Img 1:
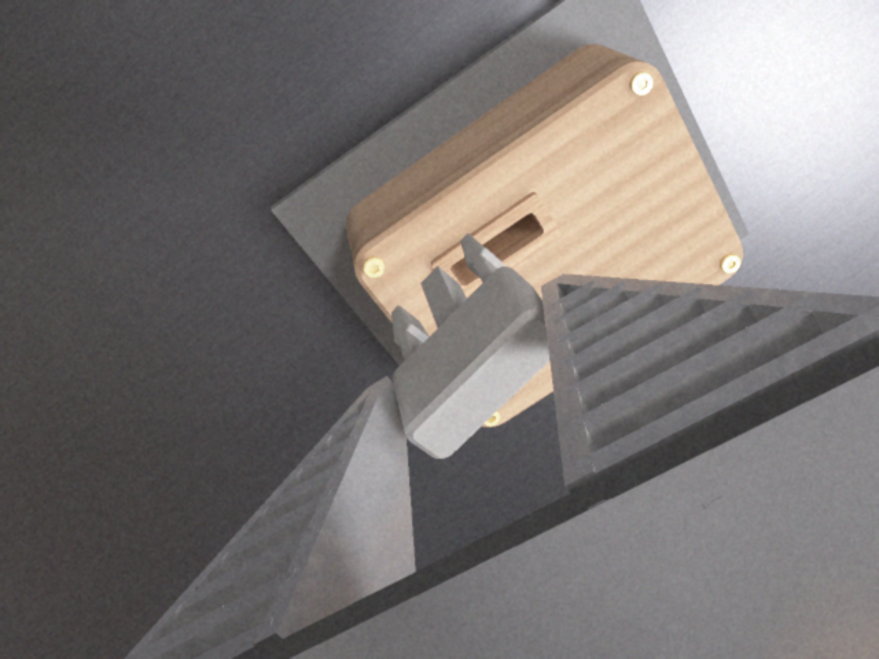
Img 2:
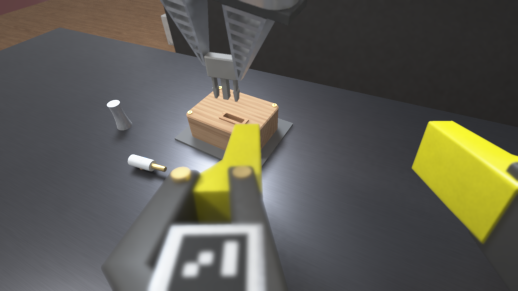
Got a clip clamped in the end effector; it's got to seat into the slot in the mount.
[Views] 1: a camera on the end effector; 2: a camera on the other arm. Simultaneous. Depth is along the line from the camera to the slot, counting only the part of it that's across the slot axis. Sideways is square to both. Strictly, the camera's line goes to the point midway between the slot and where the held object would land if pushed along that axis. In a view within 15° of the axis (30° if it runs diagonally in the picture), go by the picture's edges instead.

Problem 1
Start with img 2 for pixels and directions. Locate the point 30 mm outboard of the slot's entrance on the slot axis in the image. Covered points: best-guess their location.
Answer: (231, 94)
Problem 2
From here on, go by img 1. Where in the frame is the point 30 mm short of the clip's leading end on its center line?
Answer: (472, 358)
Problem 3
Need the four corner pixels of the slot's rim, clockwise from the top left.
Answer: (448, 267), (532, 210), (545, 232), (463, 288)
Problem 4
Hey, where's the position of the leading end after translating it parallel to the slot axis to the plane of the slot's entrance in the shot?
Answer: (408, 210)
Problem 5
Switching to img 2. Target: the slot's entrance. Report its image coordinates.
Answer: (233, 117)
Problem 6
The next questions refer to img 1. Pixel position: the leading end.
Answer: (439, 282)
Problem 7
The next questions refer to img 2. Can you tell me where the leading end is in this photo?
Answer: (227, 98)
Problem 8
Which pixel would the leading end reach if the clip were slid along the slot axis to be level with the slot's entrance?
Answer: (231, 133)
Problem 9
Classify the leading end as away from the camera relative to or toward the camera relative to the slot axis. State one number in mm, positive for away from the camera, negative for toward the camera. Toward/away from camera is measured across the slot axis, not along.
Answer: -25
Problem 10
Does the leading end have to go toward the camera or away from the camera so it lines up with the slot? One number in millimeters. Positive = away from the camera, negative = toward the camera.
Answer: 25
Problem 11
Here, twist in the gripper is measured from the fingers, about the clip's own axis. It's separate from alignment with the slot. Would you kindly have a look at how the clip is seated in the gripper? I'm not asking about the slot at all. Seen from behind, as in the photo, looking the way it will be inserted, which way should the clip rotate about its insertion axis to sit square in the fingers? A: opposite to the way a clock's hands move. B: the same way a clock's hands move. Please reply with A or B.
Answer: B
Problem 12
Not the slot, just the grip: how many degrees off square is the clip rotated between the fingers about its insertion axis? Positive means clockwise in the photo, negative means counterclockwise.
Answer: -12°
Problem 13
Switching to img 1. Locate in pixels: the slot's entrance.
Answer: (497, 250)
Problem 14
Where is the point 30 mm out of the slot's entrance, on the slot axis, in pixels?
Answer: (530, 300)
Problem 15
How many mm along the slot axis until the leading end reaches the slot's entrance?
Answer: 43 mm
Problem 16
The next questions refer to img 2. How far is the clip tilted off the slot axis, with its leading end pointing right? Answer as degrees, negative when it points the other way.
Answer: 0
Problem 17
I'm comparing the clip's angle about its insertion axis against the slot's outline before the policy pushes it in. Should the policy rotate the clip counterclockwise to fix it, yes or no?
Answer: No.
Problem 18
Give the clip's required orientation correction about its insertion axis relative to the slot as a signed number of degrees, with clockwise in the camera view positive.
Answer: 13°
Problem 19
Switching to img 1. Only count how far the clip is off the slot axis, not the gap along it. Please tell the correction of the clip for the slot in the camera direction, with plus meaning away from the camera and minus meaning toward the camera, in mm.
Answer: +21 mm
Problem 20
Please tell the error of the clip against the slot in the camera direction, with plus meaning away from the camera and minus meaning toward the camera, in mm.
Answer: -21 mm
